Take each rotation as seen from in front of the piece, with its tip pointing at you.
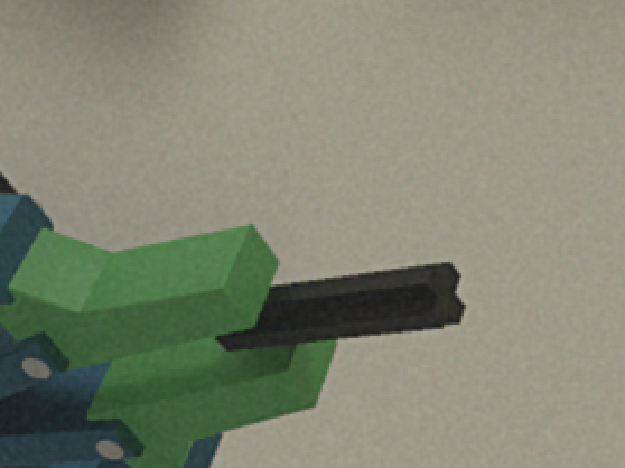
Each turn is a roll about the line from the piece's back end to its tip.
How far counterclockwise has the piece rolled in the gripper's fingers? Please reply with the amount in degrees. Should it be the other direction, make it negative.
6
